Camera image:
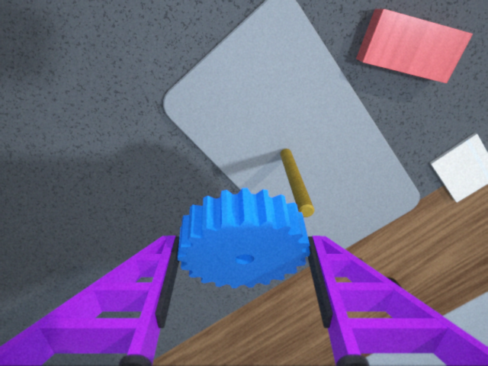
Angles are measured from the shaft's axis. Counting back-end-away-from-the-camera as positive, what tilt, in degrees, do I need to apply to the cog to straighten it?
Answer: -17.3 degrees
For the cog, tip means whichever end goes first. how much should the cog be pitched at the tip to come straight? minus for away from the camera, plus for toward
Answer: -17.3°
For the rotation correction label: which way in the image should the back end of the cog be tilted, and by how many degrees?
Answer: Right, 2.2°
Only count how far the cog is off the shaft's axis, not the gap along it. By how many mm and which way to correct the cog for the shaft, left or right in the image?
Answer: 23 mm right
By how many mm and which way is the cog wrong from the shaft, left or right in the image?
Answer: 23 mm left
